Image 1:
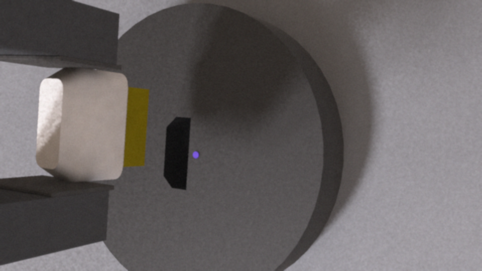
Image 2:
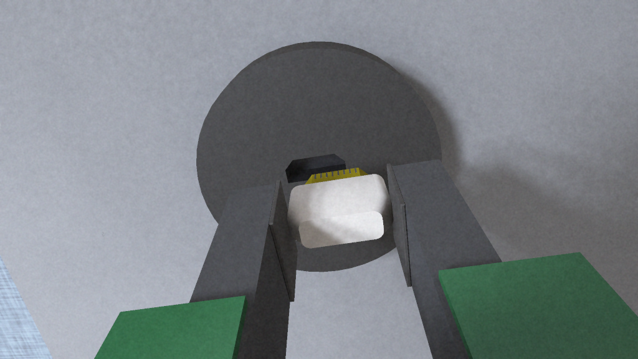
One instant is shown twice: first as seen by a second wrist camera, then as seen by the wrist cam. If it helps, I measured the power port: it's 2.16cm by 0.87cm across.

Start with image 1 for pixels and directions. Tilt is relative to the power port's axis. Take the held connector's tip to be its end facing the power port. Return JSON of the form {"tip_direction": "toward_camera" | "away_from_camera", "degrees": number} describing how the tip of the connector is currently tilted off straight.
{"tip_direction": "toward_camera", "degrees": 3}
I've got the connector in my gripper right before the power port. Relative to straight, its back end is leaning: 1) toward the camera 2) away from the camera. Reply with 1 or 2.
2
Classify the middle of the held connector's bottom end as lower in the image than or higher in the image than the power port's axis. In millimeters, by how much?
7.5 mm higher
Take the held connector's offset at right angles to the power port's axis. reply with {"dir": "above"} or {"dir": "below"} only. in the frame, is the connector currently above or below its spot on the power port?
{"dir": "above"}
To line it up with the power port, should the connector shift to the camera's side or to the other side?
the camera's side
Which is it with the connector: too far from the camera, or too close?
Too far from the camera, 1.1 mm.
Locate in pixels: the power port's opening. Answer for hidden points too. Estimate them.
(176, 152)
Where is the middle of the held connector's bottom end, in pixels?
(136, 126)
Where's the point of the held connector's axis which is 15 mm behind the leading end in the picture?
(95, 125)
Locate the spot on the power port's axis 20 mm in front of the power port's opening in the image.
(133, 154)
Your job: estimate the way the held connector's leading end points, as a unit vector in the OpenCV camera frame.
[0.53, 0.01, 0.85]
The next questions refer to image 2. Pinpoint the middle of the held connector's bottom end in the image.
(337, 182)
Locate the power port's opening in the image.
(315, 168)
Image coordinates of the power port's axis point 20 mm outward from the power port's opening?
(314, 194)
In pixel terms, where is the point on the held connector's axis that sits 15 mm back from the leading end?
(339, 203)
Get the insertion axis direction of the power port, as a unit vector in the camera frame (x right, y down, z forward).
[0.00, -0.44, 0.90]
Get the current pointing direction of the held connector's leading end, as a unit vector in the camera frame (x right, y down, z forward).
[0.00, -0.39, 0.92]
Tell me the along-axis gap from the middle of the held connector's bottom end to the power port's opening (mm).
17.3
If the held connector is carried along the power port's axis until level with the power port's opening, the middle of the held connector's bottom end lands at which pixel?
(335, 160)
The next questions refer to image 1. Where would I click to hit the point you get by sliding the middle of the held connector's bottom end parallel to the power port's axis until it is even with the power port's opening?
(173, 127)
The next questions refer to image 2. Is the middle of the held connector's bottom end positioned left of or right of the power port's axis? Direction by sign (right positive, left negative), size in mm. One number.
7.1
